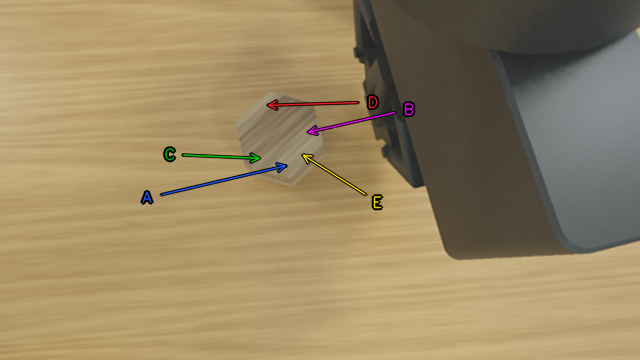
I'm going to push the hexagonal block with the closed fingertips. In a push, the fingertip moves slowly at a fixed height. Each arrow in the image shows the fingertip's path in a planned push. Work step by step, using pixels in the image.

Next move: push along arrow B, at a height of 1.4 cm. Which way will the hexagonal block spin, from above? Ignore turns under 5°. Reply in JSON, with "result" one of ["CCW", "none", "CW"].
Center of mass: (281, 141)
Path: (395, 112) to (308, 132)
The line of the push goes through the center of mass.
That leaves almost no lever to turn it.
Answer: {"result": "none"}
